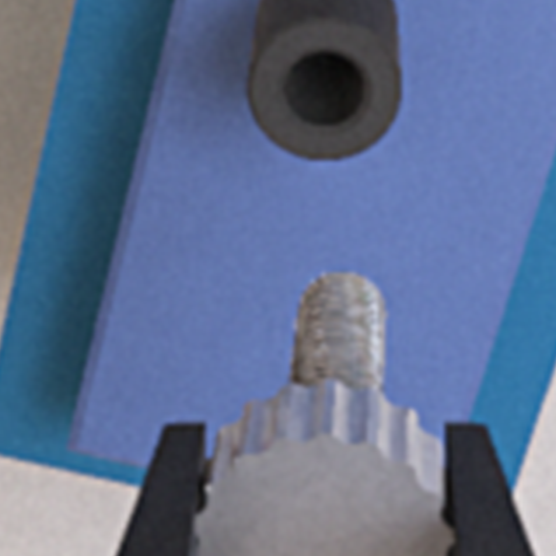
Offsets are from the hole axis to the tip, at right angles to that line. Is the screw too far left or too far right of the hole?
right
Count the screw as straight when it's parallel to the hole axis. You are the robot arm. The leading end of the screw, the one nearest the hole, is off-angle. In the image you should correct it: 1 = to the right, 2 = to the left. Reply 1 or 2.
2
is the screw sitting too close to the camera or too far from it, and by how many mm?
too far from the camera, 1 mm
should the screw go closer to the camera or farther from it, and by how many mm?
closer to the camera, 1 mm
